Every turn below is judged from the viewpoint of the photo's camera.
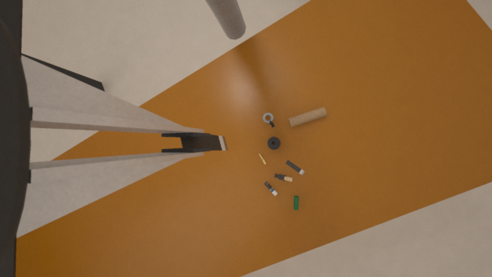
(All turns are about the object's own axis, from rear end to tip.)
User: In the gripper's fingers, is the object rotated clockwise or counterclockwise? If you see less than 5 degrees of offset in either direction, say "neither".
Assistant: counterclockwise
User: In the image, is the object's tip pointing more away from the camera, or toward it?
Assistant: away
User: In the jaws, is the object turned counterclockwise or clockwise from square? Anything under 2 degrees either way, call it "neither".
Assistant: counterclockwise
